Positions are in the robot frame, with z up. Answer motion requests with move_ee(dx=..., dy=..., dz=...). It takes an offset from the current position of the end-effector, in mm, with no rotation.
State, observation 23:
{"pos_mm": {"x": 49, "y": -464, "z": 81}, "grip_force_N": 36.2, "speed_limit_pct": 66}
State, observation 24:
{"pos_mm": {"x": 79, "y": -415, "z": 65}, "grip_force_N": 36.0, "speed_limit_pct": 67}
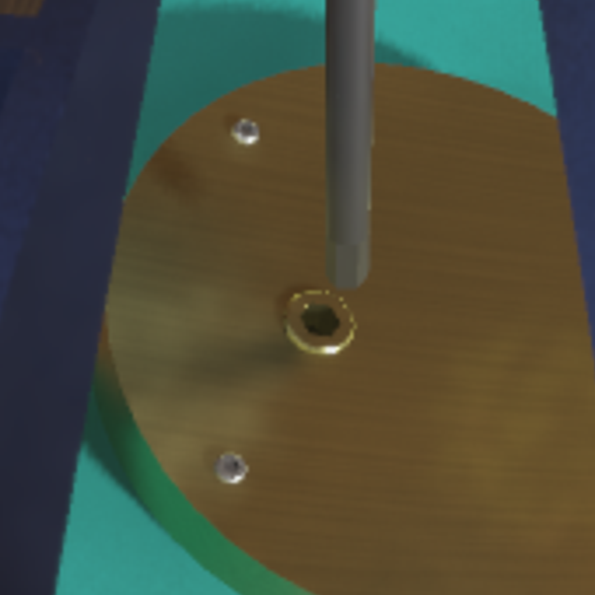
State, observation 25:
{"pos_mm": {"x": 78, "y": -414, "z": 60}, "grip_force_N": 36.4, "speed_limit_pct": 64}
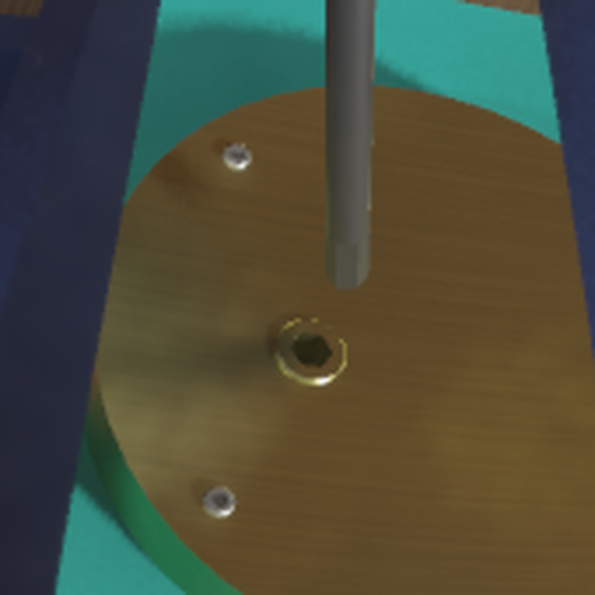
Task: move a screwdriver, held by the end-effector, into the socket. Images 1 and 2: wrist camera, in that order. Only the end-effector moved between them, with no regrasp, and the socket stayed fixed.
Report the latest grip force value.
36.4 N
